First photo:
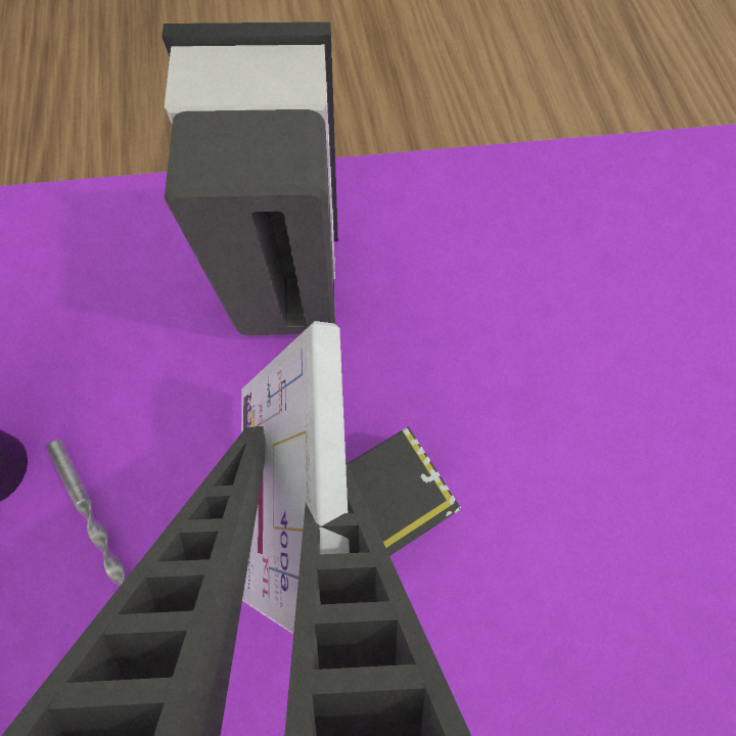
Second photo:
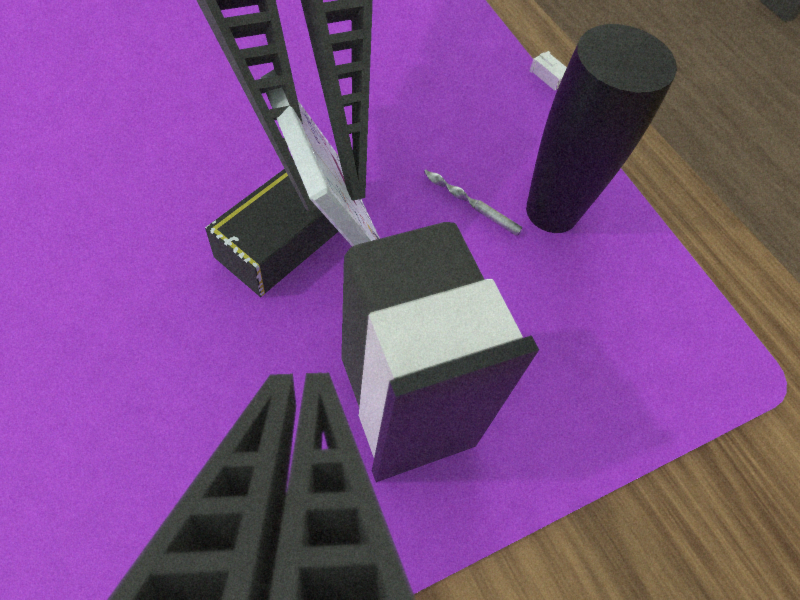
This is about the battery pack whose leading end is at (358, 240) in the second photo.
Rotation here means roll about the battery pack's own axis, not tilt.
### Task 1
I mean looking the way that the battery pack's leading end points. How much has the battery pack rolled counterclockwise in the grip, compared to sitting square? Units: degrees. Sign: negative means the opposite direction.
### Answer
-25
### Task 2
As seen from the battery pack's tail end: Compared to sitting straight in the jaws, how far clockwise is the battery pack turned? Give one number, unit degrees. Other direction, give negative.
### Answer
25
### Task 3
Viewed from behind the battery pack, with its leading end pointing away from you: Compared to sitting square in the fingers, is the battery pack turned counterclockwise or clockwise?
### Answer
Clockwise
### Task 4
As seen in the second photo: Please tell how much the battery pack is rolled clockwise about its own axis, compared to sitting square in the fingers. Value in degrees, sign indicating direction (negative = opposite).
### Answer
-25
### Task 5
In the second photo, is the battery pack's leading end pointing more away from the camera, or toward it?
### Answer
Toward
